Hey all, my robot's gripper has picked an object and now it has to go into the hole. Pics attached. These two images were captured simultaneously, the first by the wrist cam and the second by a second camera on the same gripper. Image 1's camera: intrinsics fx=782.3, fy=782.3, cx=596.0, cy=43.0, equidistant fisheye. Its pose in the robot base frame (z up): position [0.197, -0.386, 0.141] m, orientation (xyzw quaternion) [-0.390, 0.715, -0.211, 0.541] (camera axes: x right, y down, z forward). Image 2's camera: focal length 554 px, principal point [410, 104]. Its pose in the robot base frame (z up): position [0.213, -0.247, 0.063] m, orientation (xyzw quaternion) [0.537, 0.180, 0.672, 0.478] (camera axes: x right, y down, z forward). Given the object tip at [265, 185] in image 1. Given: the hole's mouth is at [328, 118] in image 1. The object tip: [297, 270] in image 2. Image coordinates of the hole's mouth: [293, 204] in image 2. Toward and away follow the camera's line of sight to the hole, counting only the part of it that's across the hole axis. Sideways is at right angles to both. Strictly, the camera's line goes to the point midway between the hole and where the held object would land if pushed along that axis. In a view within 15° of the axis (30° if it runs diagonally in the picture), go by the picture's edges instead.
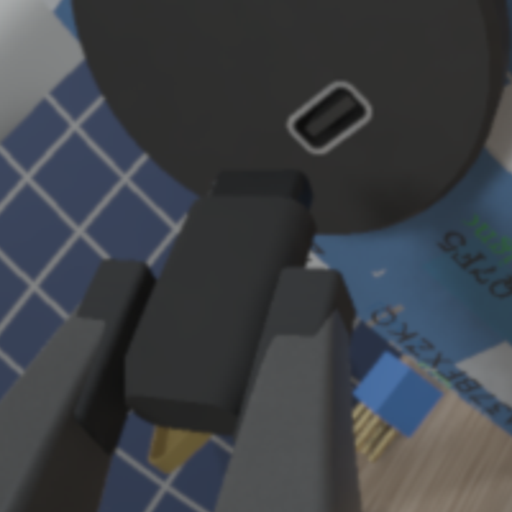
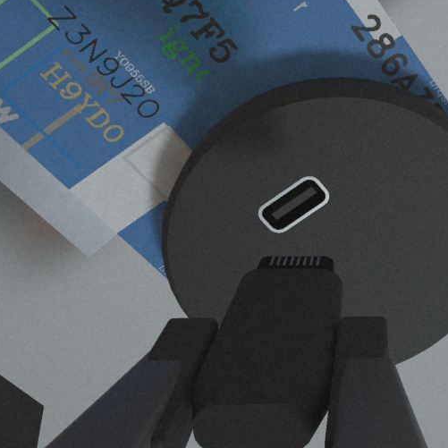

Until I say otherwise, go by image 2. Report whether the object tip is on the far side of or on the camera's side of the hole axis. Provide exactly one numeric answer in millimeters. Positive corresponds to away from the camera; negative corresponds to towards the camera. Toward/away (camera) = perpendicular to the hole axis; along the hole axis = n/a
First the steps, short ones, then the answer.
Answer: Image 2: leading end at [297, 270], hole at [293, 204]
Image 1: leading end at [265, 185], hole at [328, 118]
Let g be the gap along the axis, d the offset away from image 2's camera, and s the offset to the right in image 2
s ≈ 1.9 mm
In image 2 it looks 14.0 mm out along the axis: 0.5 g + 0.87 d - 0.01 s = 14.0
In image 1 it looks 14.7 mm out along the axis: 0.64 g - 0.65 d + 0.42 s = 14.7
Solving: g = 24.0 mm, d = 2.3 mm
Final answer: 2.3
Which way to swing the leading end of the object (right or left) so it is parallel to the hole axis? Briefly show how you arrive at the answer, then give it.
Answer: Leading end at [297, 270]
30 mm back along its center line: [270, 366]
If it were straight, that would be at [289, 381]
The difference has a component of 20.0 px left
At about 6.2 px/mm, that's 20.0 / 6.2 = 3.2 mm
Its back end leans asin(3.2 / 30) = 6° that way, so its leading end points right
Final answer: left
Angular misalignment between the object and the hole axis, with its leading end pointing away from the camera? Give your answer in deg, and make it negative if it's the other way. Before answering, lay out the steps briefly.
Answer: If it were straight, the object would be seen about 36° from end-on
It's seen about 31° from end-on
Its back end leans 36 - 31 = 5° towards the camera, so its leading end points away from the camera
Final answer: 5
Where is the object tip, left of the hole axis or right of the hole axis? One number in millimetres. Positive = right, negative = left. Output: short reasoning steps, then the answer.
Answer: Leading end at [297, 270], hole at [293, 204]
Gap along the axis ≈ 24.1 mm
Pushed straight in, it lands at [301, 213]
Its miss has a component of 7.7 px right
Scale that way ≈ 3.98 px/mm
Offset = 7.7 / 3.98 = 1.9 mm
Final answer: 1.9
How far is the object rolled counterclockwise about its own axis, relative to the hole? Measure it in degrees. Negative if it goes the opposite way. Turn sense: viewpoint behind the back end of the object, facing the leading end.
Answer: -36
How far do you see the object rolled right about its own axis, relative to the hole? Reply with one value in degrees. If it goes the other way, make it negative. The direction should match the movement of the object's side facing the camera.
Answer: 36
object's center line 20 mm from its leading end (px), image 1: [229, 280]
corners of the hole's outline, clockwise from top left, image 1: [288, 125], [342, 81], [371, 112], [316, 153]
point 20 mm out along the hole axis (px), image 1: [288, 183]
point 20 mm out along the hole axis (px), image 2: [289, 250]
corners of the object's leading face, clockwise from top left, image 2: [259, 255], [334, 255], [334, 285], [260, 286]
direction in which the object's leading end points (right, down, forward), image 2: [-0.06, -0.23, 0.97]
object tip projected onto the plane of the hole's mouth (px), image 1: [317, 107]
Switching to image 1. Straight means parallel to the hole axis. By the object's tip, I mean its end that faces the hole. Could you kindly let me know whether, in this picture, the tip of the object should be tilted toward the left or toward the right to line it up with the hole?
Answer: The tip should be tilted toward the right.
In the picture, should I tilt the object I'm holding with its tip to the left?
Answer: No
